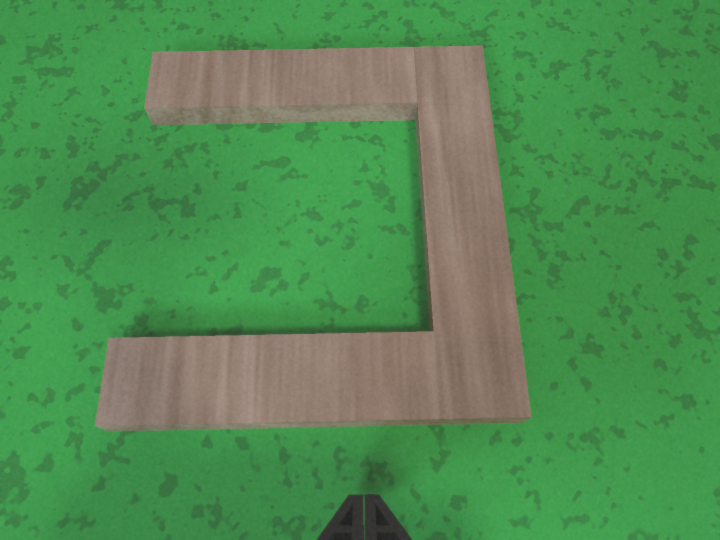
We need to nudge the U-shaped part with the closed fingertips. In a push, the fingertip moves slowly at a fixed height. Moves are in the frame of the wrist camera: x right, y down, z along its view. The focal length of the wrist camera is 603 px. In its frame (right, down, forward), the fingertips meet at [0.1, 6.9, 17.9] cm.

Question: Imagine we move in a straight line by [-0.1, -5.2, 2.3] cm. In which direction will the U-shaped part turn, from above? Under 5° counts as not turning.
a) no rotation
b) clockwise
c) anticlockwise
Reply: a
